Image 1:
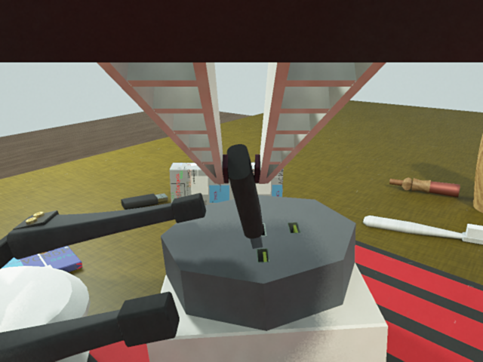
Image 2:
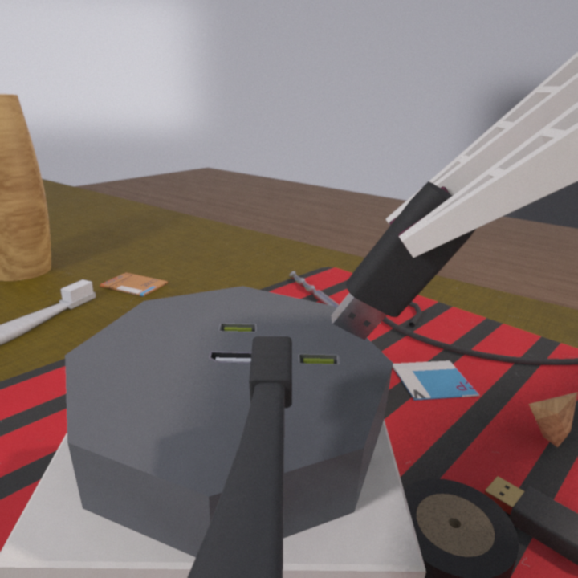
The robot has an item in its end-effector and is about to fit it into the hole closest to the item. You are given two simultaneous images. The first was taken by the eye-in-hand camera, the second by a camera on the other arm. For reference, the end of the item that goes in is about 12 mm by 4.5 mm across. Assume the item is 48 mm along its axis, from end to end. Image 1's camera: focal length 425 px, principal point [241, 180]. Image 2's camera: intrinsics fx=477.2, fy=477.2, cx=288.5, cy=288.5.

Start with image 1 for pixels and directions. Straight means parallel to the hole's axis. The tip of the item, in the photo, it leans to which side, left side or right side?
right
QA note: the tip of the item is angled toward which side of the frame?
Right
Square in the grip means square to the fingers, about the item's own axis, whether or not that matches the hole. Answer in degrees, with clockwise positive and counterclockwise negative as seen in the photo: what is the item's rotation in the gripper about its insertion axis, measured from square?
-4°
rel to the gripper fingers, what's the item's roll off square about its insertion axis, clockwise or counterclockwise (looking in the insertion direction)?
counterclockwise
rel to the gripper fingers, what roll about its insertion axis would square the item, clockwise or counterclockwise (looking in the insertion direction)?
clockwise
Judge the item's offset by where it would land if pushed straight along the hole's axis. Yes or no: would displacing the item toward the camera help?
No
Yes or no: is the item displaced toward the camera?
Yes
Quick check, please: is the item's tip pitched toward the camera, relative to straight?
No
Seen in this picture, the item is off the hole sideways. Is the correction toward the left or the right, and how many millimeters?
Toward the right, 2.4 mm
